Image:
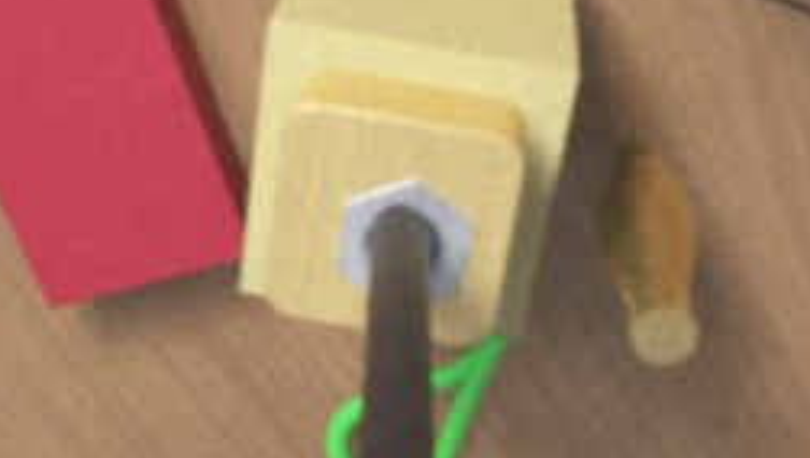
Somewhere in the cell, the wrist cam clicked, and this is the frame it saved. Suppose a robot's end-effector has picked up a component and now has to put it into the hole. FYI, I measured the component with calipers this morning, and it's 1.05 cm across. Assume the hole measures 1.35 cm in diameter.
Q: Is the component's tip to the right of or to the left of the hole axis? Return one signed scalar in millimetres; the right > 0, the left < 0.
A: -1.5

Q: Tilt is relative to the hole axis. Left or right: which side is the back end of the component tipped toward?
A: Right

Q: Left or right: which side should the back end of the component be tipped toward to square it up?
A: Left

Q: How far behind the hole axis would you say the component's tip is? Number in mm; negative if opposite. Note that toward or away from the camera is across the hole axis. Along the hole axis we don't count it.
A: -3.6

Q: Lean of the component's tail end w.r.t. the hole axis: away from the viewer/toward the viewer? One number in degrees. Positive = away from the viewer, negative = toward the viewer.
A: -1

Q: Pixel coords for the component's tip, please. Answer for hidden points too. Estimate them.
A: [399, 230]

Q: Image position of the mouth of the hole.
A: [404, 248]

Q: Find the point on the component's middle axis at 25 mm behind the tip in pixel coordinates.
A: [398, 288]

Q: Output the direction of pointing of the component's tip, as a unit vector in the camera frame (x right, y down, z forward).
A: [-0.01, -0.45, 0.89]

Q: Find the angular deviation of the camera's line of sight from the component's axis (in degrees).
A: 23°

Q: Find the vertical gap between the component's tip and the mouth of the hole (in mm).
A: 0.6 mm

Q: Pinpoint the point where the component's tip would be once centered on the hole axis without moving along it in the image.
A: [404, 249]
